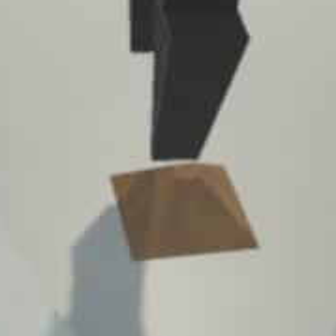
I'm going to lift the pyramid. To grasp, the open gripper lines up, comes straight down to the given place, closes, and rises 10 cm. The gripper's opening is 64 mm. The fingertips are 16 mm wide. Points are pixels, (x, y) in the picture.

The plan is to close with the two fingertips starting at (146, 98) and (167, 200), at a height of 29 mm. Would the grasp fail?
Yes
